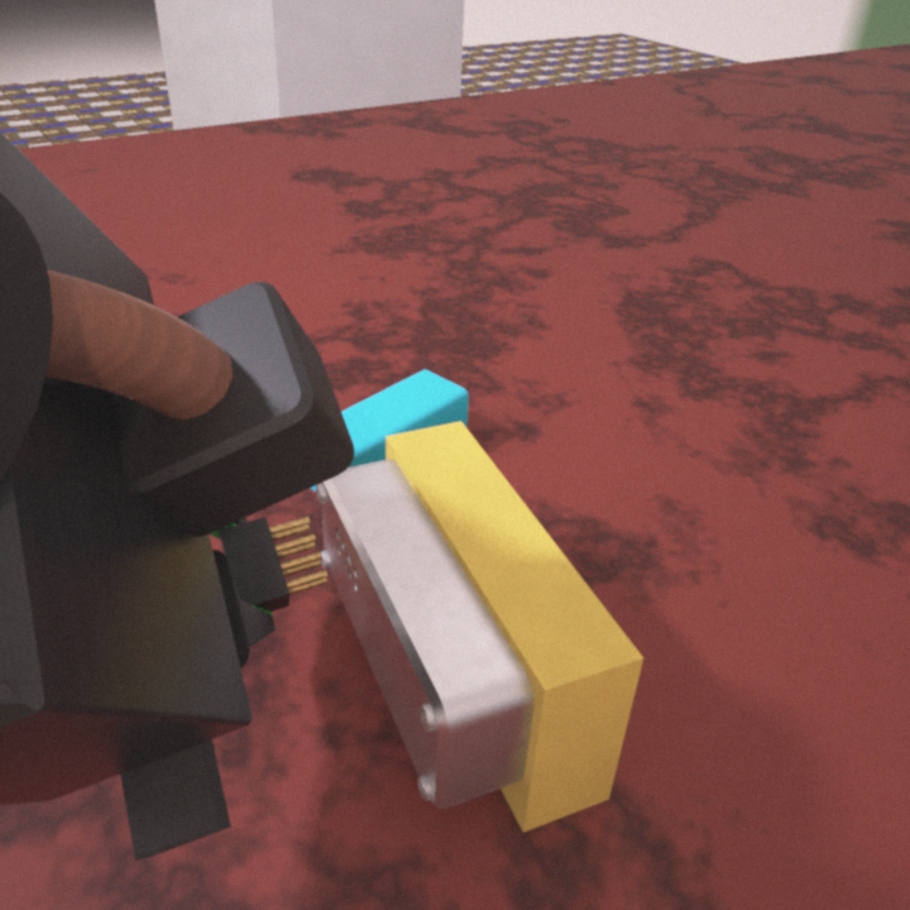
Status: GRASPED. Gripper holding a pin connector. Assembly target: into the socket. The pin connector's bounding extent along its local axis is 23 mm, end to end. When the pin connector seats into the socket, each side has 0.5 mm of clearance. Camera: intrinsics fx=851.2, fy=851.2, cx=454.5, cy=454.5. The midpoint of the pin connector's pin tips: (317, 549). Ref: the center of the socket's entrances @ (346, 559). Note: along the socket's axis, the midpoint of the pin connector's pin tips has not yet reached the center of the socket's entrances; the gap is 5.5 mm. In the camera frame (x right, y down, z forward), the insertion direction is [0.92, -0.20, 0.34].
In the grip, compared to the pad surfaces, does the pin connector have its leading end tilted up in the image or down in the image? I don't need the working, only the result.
Up
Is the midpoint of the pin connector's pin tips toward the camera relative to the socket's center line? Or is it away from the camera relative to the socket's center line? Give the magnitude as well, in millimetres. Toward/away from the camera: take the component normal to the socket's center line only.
Away, 7.3 mm
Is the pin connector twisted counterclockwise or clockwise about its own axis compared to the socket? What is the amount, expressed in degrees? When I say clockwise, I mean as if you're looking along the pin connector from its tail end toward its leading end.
Clockwise, 29°
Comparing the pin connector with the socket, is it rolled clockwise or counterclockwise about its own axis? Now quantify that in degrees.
Clockwise, 29°
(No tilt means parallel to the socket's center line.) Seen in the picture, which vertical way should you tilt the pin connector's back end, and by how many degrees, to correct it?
Up, 3°
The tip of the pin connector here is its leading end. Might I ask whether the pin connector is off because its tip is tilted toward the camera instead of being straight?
Yes
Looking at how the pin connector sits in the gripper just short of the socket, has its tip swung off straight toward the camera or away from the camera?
Its tip has swung 3° toward the camera.
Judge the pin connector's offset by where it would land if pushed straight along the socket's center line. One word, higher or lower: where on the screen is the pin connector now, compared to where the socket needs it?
higher
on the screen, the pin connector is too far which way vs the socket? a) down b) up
b
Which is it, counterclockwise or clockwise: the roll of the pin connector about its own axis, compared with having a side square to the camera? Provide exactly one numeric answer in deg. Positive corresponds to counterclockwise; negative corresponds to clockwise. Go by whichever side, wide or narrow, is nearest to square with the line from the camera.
18
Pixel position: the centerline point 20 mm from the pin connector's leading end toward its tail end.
(241, 572)
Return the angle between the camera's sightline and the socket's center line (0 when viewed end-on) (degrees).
79°
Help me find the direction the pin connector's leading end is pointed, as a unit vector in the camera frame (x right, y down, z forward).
[0.92, -0.26, 0.30]
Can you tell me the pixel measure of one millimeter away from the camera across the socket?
0.8
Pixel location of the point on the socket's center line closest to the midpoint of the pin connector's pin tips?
(325, 564)
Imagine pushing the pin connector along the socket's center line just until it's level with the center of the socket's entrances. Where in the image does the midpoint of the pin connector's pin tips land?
(337, 545)
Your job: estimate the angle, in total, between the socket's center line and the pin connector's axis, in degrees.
4°
